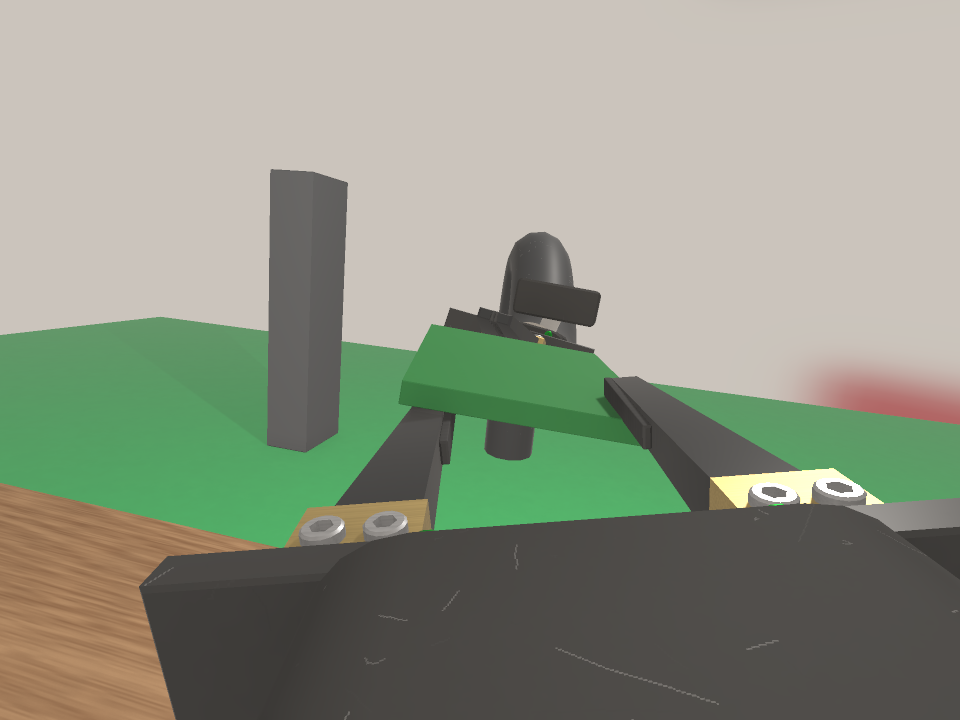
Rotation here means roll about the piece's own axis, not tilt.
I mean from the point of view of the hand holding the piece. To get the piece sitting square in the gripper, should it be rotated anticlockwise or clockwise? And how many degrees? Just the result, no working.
anticlockwise, 15°
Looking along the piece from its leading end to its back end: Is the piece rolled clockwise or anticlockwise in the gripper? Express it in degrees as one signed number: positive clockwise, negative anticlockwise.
-15
